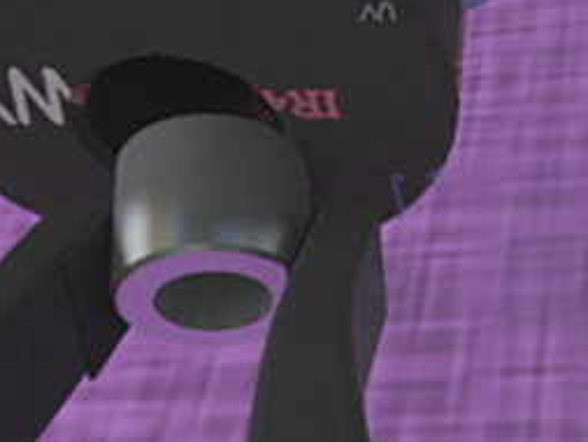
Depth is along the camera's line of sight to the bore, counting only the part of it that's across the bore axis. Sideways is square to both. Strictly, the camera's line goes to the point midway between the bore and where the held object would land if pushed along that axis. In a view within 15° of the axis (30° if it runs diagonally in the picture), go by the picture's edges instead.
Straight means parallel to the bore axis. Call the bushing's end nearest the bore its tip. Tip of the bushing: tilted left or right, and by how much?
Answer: Left by 10°
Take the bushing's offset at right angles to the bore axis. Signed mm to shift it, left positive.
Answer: 4 mm
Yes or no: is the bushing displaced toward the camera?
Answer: No
